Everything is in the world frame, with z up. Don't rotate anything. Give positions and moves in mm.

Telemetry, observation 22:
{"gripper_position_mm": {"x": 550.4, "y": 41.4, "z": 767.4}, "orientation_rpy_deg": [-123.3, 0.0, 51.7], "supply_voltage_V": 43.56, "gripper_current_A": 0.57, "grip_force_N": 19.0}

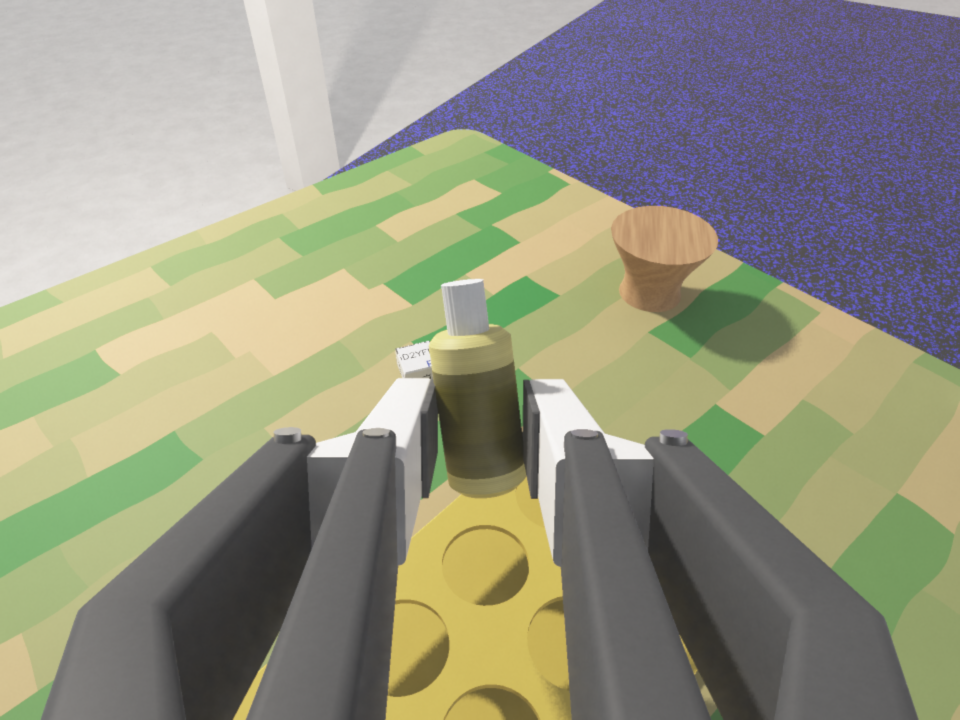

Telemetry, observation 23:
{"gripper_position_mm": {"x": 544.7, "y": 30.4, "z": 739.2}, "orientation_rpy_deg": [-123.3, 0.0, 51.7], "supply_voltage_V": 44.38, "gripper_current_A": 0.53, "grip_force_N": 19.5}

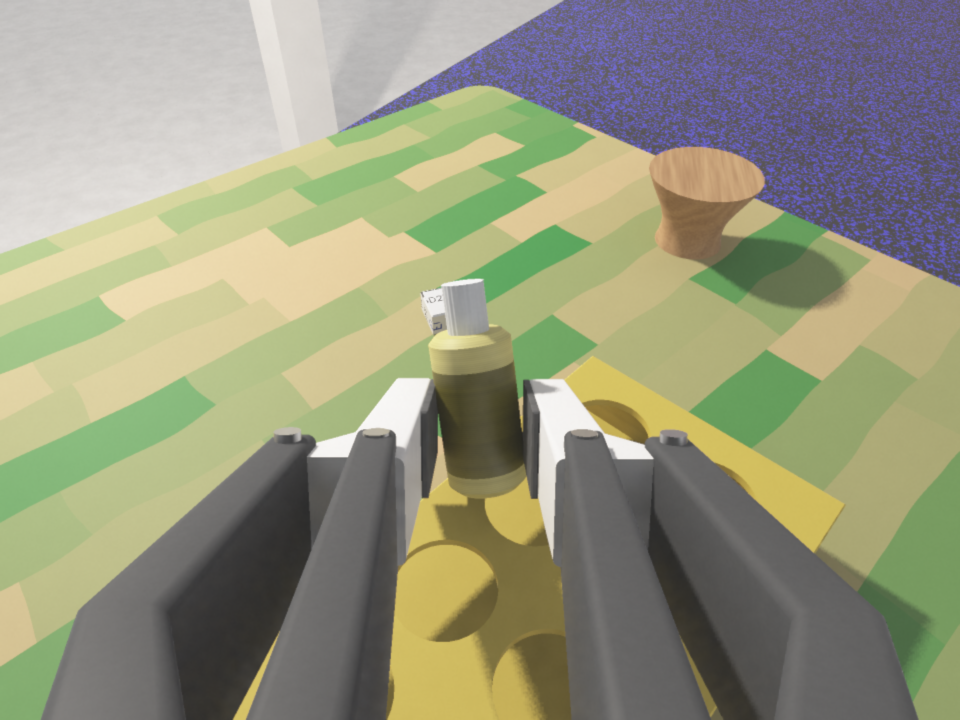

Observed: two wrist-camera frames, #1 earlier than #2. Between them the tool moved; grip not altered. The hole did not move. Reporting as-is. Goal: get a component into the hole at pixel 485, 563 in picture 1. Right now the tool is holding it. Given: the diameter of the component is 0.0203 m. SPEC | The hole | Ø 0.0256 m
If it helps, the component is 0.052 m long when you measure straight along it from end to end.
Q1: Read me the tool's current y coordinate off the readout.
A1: 30.4 mm
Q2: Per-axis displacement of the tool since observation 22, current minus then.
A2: {"x": -5.7, "y": -11.0, "z": -28.2}
